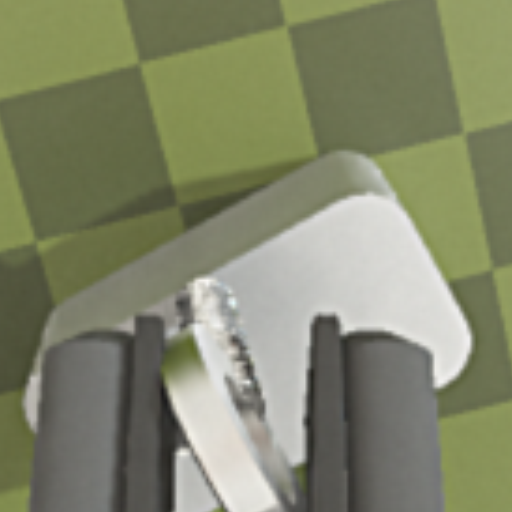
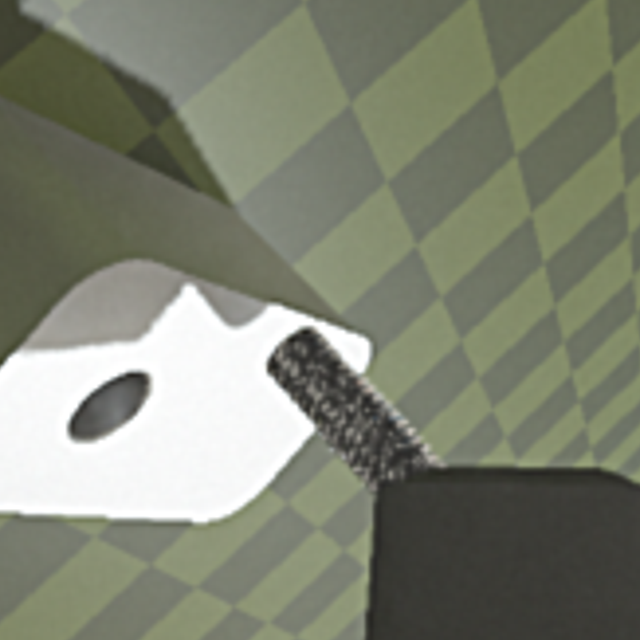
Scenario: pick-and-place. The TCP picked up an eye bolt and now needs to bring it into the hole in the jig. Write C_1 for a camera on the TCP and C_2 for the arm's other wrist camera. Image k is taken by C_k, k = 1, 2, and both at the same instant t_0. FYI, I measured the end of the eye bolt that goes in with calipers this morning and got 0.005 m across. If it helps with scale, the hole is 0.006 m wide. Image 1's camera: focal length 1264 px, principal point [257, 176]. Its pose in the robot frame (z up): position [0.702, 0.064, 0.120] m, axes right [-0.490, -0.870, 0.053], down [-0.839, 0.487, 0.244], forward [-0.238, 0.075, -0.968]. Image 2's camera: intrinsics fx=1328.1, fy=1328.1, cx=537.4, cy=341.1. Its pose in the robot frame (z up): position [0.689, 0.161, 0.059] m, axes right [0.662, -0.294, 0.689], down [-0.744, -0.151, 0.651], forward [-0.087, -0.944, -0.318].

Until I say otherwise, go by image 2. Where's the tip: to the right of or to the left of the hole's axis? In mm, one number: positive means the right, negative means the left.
11.0
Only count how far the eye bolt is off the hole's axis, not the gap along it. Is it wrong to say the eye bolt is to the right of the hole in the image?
No
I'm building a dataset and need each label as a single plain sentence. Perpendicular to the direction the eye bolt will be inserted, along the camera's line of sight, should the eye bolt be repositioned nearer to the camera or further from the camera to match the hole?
It should be repositioned nearer to the camera.
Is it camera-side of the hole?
No.
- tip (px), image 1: [204, 305]
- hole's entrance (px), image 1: [178, 421]
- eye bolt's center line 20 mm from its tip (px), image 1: [229, 407]
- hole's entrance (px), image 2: [111, 407]
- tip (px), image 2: [290, 348]
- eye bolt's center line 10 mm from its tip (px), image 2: [385, 453]
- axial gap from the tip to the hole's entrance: 2.8 mm
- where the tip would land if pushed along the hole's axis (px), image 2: [264, 321]
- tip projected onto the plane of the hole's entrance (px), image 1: [204, 293]
